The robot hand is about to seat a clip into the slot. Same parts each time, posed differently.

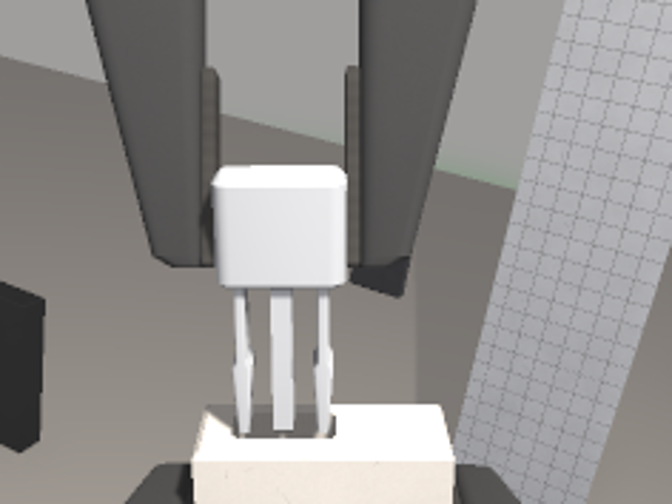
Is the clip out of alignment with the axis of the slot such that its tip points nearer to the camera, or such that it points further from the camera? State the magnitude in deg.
0°

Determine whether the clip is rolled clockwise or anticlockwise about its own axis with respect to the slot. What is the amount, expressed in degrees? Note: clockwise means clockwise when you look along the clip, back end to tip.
0°

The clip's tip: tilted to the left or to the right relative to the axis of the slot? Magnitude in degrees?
0°

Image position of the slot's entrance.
[284, 425]

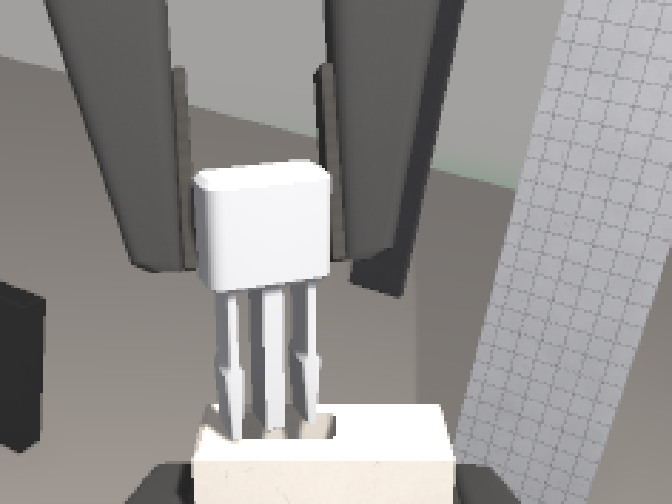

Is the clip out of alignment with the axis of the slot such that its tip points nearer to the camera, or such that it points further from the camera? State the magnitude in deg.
0°

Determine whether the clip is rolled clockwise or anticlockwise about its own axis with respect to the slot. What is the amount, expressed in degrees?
Anticlockwise, 23°

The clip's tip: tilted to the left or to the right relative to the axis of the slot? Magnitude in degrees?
0°

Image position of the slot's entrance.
[284, 425]

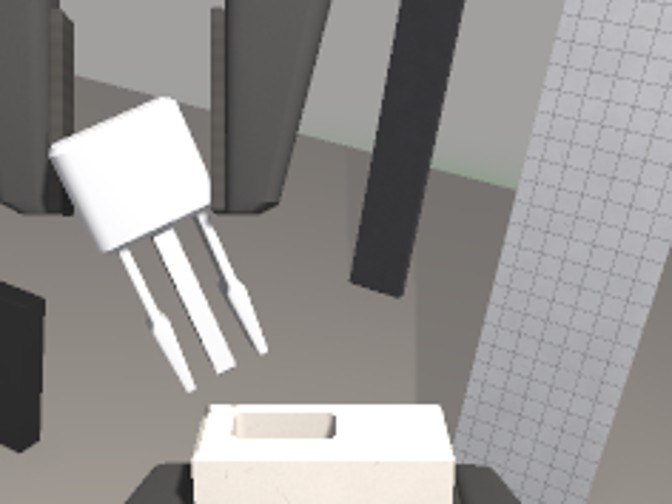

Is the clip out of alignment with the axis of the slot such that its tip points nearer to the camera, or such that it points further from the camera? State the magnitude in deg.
Nearer, 1°

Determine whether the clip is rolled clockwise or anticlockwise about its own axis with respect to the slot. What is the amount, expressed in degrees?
Anticlockwise, 21°

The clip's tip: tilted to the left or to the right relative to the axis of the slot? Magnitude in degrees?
Right, 21°

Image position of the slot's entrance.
[284, 425]

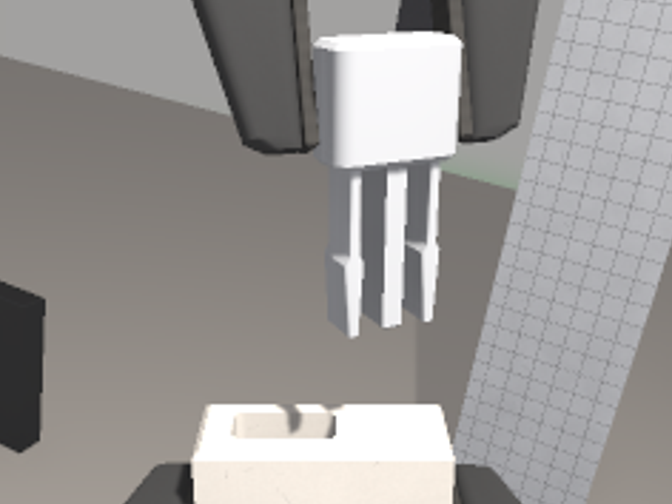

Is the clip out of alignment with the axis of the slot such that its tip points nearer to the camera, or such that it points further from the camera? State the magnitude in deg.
Further, 1°

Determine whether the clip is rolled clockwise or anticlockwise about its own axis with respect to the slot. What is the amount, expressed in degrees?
Anticlockwise, 26°

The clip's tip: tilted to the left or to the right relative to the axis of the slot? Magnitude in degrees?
0°

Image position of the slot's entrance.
[284, 425]

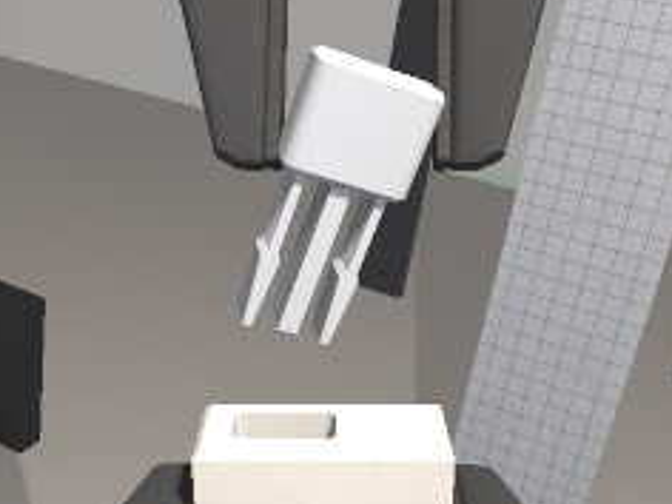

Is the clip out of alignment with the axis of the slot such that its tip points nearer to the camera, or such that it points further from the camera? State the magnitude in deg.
Further, 1°

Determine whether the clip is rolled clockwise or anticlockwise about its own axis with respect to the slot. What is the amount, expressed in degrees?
Anticlockwise, 11°

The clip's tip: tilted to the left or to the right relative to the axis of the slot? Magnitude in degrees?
Left, 20°

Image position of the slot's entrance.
[284, 425]
